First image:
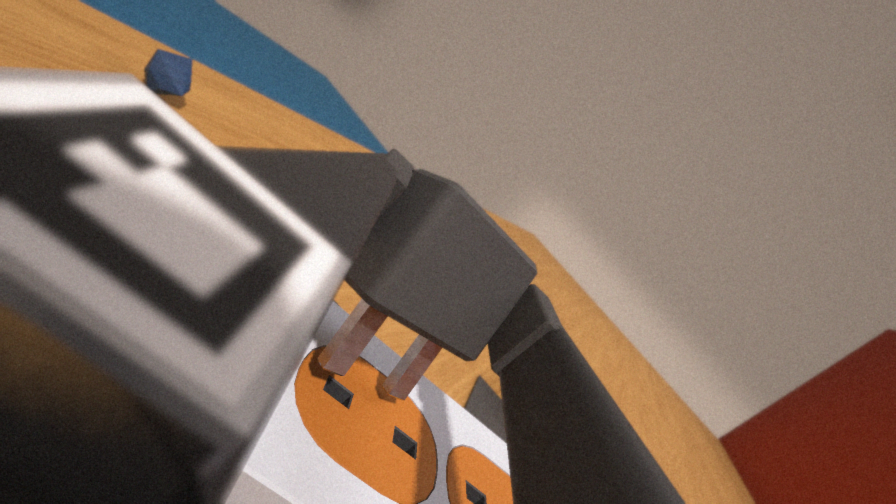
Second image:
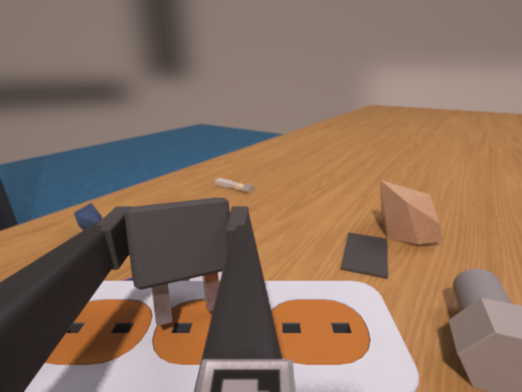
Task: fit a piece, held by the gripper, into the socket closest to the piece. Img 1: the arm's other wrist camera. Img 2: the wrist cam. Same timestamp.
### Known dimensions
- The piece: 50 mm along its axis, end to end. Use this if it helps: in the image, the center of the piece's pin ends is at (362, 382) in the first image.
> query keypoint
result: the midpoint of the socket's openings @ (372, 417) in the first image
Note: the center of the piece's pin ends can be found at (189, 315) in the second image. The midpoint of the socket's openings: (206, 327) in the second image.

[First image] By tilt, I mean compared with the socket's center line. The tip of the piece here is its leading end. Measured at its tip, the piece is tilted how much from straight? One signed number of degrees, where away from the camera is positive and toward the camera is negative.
-17°
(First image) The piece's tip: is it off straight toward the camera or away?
Toward, by 17°.
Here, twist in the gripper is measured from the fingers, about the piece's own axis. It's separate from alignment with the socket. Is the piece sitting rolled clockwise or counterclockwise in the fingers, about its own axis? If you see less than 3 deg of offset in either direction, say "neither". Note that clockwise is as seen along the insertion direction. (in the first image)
counterclockwise
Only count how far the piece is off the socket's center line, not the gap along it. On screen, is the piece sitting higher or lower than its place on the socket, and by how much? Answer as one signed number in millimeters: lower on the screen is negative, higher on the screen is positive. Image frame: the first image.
+8.1 mm
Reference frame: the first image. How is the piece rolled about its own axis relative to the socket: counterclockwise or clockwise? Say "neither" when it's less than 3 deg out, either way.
counterclockwise
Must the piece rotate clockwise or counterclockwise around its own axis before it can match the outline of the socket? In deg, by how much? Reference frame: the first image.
clockwise, 28 deg
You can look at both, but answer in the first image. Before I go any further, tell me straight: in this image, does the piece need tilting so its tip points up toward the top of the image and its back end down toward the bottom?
Yes
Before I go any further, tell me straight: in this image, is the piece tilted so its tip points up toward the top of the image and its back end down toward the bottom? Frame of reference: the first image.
No
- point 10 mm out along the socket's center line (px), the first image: (400, 394)
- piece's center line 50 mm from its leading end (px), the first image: (480, 221)
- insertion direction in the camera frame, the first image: [-0.70, 0.67, 0.25]
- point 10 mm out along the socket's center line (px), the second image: (205, 310)
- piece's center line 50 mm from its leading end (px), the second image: (177, 203)
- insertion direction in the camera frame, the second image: [0.00, 0.92, 0.40]
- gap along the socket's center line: 4.3 mm
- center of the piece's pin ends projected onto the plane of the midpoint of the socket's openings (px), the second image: (190, 323)
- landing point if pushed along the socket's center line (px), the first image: (351, 392)
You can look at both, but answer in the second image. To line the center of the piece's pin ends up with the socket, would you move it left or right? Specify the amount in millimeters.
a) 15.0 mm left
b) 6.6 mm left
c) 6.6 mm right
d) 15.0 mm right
c
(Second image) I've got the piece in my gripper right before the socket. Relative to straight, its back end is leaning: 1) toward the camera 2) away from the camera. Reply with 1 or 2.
2
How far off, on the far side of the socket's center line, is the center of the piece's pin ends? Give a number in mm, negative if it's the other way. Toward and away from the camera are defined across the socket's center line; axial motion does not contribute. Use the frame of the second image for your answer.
4.8
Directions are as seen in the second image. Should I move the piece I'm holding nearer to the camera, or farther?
I should move it nearer.
